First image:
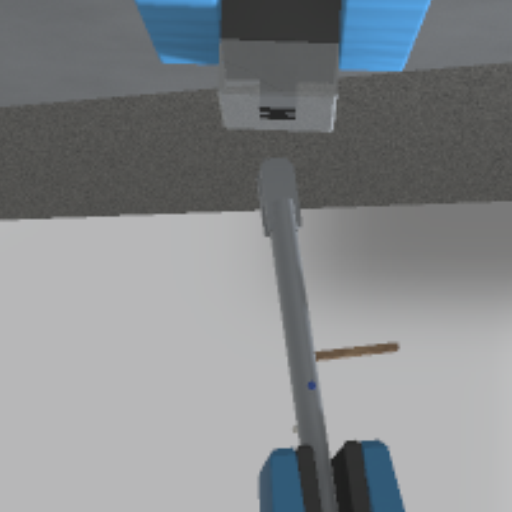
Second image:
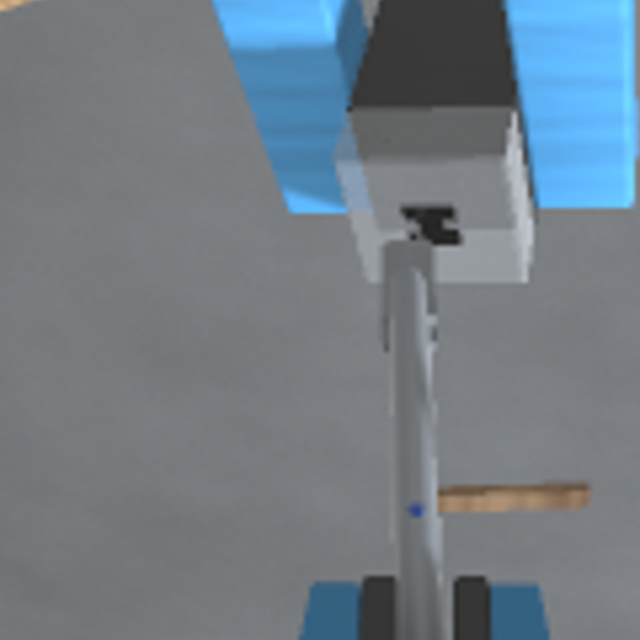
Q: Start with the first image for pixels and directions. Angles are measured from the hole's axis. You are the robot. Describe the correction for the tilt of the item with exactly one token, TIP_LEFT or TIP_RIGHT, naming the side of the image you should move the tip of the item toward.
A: TIP_RIGHT

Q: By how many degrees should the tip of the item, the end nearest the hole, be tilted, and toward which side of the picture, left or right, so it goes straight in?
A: 10° to the right

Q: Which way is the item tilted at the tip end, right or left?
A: Left

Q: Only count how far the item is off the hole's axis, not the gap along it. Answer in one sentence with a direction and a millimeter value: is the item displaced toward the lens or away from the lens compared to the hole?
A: It is displaced 4 mm toward the lens.

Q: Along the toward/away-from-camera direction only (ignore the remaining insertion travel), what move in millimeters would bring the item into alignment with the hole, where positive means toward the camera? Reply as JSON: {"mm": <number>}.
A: {"mm": -4}

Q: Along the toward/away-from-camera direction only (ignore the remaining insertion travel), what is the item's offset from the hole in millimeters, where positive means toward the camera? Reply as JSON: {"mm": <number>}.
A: {"mm": 4}
